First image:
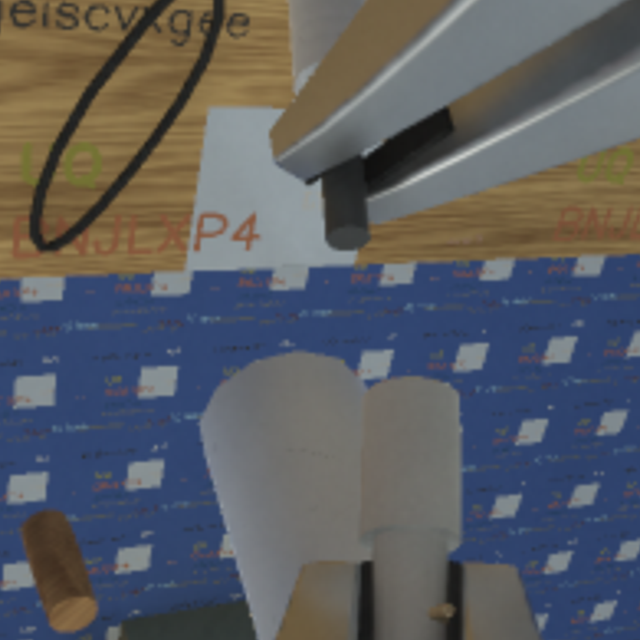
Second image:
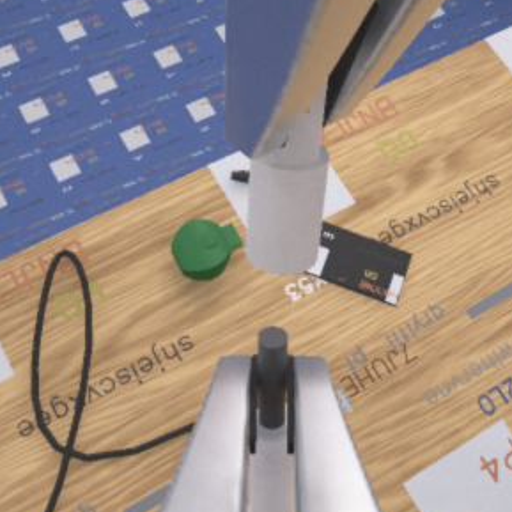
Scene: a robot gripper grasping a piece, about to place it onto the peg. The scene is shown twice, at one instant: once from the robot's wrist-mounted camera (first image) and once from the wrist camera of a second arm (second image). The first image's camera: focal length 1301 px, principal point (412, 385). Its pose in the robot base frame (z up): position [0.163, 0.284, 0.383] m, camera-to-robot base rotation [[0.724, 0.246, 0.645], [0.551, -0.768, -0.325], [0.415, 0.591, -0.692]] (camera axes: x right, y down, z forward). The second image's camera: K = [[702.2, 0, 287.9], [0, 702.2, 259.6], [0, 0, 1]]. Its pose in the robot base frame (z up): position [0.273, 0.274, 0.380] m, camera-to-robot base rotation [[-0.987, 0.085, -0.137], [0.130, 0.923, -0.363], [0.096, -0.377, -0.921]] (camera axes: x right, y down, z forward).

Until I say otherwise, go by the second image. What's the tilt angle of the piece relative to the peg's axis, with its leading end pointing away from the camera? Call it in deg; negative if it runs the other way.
-5
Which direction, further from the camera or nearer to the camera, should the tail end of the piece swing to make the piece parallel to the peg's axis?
nearer
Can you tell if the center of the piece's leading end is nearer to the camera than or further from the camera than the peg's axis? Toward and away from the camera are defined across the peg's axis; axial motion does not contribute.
nearer
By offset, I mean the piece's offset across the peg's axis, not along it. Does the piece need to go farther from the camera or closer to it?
Farther from the camera, by 8.2 mm.
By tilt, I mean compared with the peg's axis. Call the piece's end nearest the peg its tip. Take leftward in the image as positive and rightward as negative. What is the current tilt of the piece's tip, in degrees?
3°
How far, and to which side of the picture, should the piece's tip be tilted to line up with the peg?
3° to the right
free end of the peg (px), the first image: (348, 239)
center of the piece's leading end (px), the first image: (411, 397)
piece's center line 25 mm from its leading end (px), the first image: (410, 609)
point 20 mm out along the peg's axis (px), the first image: (360, 378)
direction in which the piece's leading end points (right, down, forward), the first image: [0.01, -0.90, 0.44]
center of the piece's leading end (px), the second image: (281, 255)
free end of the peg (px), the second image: (272, 337)
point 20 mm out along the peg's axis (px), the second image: (273, 252)
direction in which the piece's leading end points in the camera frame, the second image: [-0.08, 0.83, 0.56]
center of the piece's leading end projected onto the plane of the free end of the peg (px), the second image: (279, 369)
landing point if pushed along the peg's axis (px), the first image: (391, 208)
